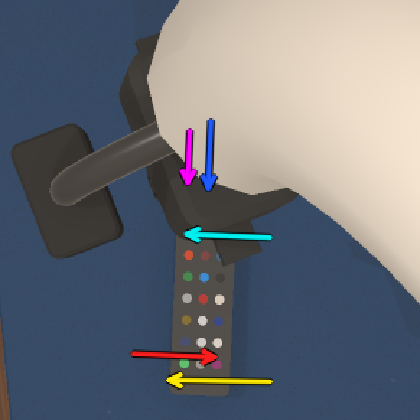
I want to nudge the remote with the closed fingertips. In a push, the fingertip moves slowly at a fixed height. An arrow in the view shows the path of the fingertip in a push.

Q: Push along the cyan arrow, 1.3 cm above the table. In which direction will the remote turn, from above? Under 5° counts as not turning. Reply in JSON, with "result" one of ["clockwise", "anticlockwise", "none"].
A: {"result": "anticlockwise"}

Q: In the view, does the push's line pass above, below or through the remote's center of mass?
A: Above it

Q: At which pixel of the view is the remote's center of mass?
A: (204, 282)

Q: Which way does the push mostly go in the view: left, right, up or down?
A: left

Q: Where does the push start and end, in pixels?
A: From (270, 237) to (186, 234)
